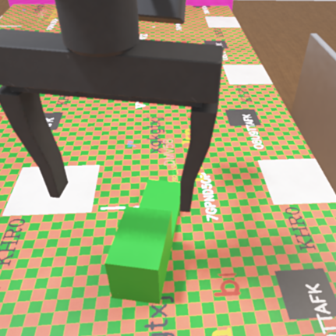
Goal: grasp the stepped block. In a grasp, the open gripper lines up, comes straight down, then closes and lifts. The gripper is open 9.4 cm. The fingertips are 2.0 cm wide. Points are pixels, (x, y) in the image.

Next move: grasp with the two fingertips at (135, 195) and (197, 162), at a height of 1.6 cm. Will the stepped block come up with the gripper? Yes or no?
No
